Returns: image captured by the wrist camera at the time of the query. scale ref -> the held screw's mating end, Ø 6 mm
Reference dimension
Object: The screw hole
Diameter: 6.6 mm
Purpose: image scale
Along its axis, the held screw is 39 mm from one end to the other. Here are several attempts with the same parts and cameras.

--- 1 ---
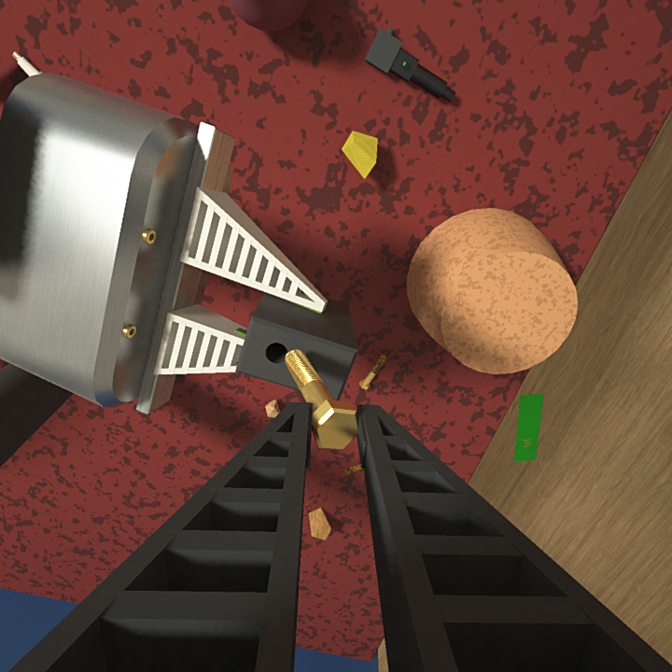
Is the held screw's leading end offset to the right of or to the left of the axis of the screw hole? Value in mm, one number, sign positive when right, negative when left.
5.5

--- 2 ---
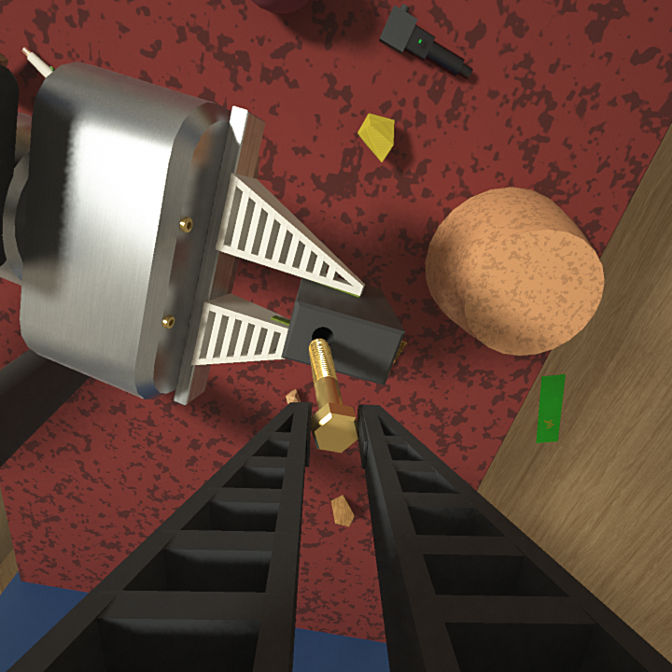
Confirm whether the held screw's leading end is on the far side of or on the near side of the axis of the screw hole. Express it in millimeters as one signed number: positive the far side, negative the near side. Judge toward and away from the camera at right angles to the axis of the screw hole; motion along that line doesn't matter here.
1.8
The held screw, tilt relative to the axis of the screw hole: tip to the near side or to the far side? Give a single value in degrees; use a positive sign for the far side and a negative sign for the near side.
-6
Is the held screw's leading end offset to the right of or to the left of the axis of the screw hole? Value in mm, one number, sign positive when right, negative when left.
-1.1

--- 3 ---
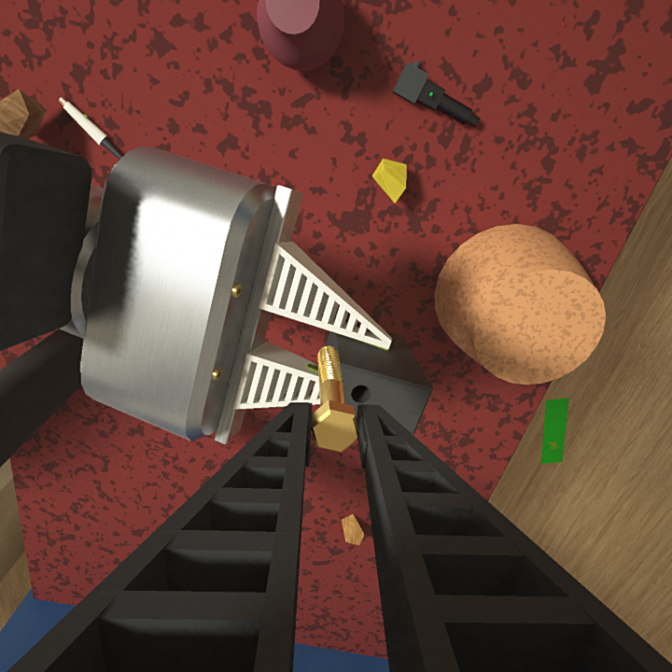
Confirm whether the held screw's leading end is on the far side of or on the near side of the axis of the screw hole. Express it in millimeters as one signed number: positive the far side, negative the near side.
-19.9
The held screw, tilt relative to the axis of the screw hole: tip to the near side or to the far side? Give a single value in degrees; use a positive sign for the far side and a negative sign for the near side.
-3
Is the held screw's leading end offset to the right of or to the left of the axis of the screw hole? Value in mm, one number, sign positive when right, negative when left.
-8.6
